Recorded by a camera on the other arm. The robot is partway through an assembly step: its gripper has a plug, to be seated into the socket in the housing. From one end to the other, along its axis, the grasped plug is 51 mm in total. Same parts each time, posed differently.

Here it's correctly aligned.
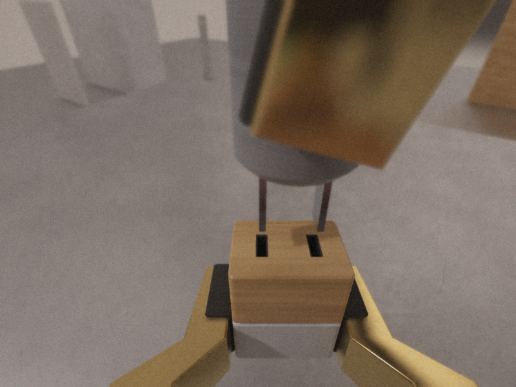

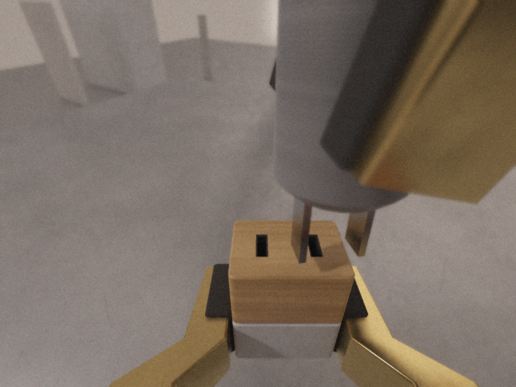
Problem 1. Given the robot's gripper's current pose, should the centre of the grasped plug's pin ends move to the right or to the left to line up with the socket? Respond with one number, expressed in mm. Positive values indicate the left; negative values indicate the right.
+8.7
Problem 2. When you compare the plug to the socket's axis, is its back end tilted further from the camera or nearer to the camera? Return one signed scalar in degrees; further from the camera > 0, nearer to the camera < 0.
+4

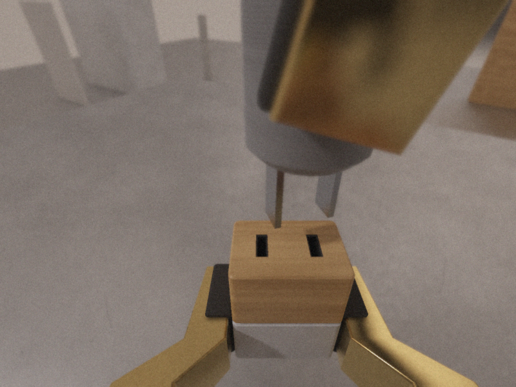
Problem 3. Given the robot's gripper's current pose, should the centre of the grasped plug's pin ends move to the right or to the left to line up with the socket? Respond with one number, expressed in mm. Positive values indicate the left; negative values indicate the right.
+1.9
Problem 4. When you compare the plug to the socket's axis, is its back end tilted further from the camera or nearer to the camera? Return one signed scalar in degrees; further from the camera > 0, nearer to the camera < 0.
0

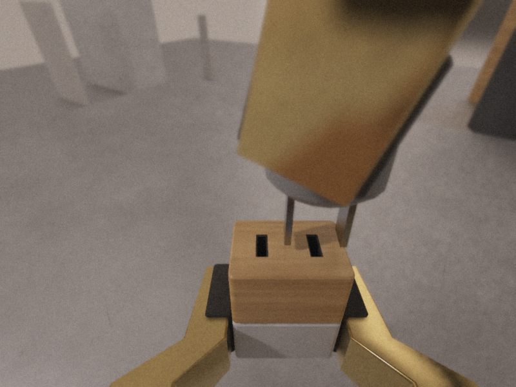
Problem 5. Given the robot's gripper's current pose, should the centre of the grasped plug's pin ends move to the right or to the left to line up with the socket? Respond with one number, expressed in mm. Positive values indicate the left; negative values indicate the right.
+5.8
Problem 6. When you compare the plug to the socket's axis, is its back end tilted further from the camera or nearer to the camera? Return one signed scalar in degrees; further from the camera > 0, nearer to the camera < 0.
0

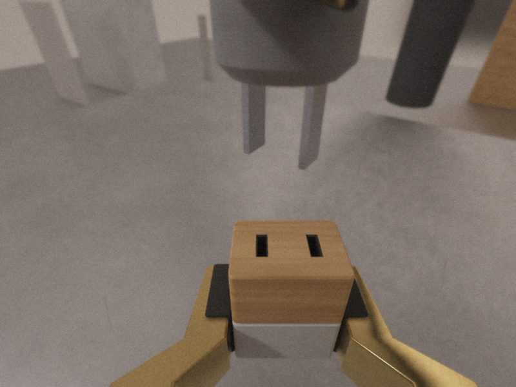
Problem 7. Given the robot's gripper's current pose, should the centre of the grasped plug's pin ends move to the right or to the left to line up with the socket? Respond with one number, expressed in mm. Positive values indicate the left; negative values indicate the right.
-3.1
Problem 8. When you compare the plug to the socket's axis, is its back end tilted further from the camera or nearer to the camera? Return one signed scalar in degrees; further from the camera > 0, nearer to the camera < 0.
0

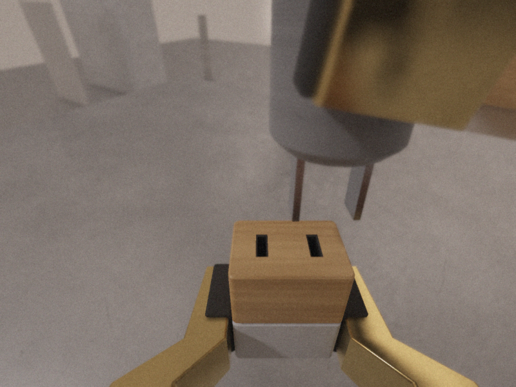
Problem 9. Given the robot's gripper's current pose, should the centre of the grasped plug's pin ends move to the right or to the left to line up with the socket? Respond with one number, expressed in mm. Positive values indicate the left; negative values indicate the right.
+6.8
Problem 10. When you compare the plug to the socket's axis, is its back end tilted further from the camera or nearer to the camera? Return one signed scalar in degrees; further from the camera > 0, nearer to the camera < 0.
+1

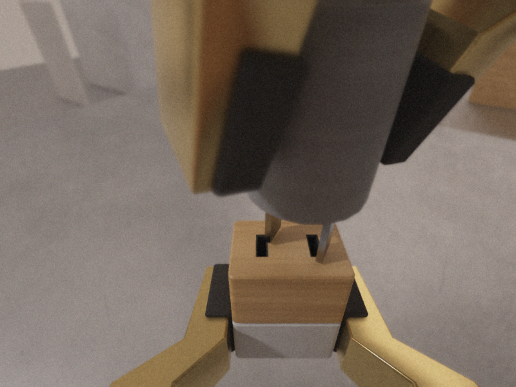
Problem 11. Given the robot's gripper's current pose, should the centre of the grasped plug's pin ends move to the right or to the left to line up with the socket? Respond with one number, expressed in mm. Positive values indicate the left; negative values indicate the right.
+2.1
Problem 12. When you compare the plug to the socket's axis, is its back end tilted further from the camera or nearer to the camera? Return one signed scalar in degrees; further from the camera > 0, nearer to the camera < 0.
-5

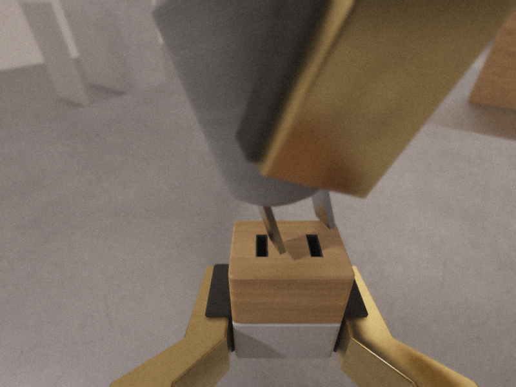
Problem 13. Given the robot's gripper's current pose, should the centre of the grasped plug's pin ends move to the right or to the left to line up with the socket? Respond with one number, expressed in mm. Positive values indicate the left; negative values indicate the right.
+3.0
